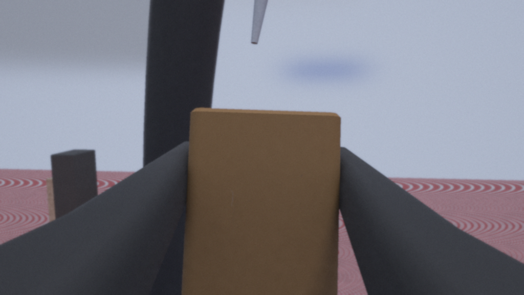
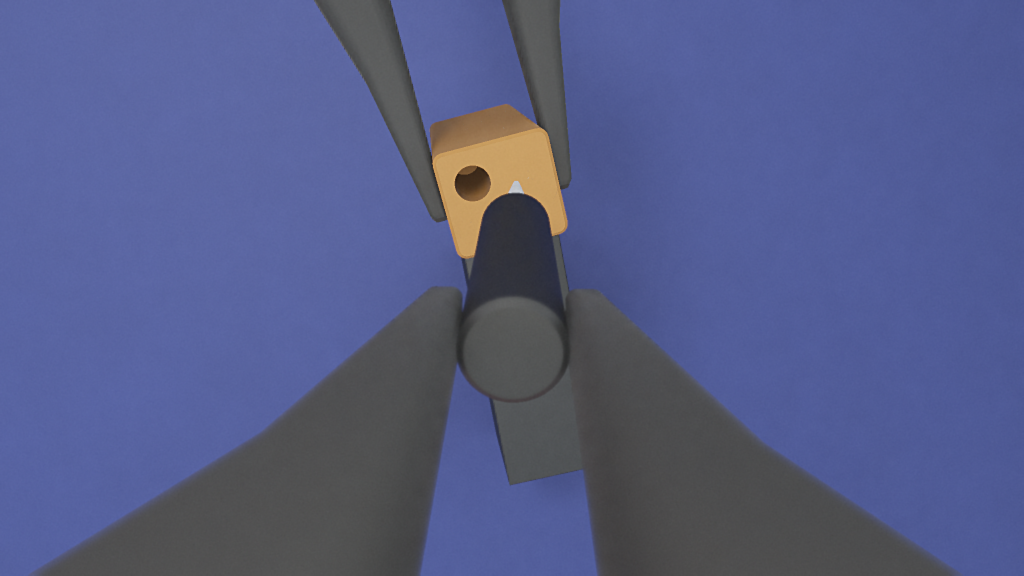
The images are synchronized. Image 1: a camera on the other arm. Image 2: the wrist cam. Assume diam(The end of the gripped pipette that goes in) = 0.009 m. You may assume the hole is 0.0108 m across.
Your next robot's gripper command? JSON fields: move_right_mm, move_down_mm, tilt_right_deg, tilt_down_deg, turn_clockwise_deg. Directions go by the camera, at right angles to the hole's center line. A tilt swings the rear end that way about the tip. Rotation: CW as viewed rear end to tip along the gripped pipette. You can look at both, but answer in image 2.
{"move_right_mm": -10.8, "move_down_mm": 3.1, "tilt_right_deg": 7, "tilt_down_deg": 0, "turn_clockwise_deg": 0}
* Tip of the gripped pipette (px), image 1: (254, 43)
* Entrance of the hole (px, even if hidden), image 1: (295, 117)
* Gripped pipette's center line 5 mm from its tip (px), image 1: (257, 24)
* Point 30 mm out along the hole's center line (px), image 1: (298, 4)
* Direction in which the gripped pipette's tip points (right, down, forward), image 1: [-0.15, 0.99, -0.05]
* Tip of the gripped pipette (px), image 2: (516, 184)
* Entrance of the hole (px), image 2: (472, 183)
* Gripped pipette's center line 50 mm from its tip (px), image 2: (515, 227)
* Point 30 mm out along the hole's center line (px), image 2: (480, 204)
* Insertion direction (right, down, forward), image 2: [-0.11, -0.31, 0.94]
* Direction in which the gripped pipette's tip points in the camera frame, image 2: [0.01, -0.32, 0.95]
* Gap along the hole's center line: 19.0 mm
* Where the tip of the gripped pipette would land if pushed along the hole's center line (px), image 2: (508, 172)
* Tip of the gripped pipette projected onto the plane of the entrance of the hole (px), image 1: (251, 116)

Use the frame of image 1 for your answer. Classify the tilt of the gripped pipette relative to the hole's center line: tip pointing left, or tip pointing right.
Left

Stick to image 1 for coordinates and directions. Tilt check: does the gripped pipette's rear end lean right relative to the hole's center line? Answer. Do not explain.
Yes
